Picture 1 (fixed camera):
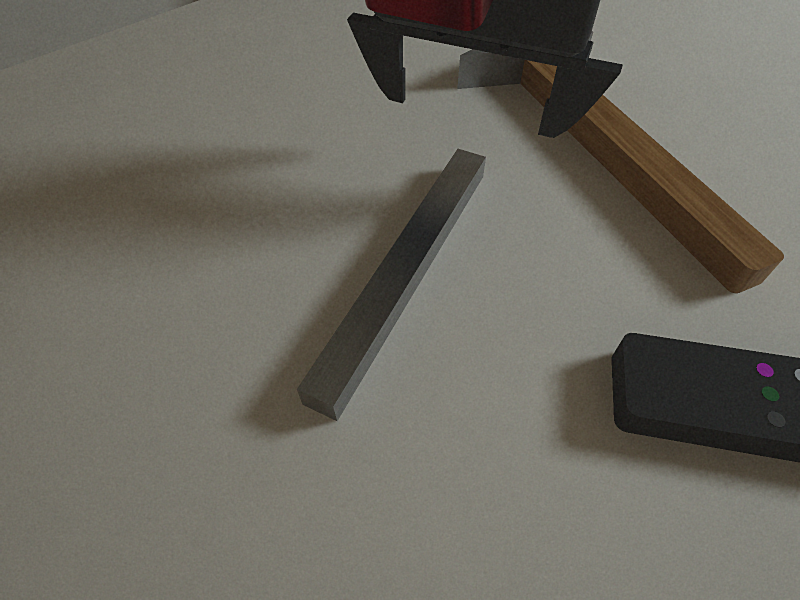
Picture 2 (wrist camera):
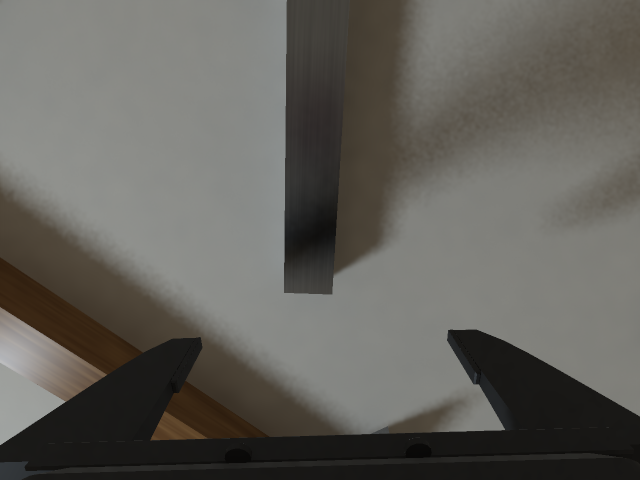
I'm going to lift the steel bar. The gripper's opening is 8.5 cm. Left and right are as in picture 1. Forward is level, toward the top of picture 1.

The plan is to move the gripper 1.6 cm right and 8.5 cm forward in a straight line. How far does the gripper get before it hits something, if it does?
All the way
